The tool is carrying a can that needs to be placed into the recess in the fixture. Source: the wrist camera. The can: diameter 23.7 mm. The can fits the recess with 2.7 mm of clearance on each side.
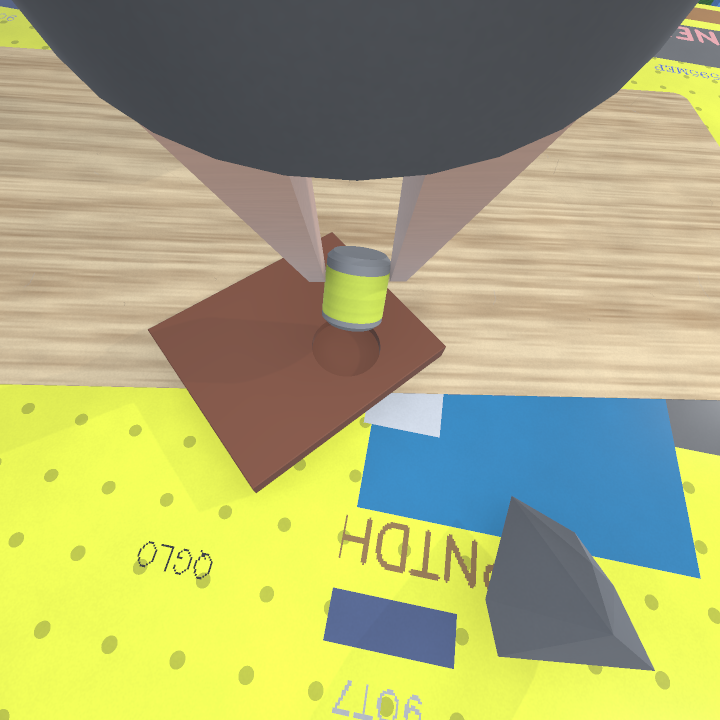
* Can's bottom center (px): (351, 321)
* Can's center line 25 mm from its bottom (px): (359, 258)
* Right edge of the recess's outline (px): (380, 348)
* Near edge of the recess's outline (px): (343, 376)
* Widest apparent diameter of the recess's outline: 68 px
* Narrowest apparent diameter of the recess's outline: 59 px
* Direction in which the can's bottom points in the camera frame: [-0.13, 0.88, 0.47]
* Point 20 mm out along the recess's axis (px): (348, 319)
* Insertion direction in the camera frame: [-0.06, 0.46, 0.89]
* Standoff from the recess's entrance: 13.2 mm
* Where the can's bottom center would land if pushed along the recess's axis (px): (349, 338)

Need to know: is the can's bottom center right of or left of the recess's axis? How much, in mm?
Right, 1.0 mm

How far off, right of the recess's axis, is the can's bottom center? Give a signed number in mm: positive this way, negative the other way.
+1.0

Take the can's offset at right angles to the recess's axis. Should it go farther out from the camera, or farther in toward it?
Farther in toward the camera, 3.8 mm.

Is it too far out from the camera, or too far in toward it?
Too far out from the camera, 3.8 mm.

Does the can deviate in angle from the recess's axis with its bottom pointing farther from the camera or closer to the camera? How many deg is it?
Closer, 35°

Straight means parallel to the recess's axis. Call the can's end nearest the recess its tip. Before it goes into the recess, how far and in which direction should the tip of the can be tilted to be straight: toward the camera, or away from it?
35° away from the camera
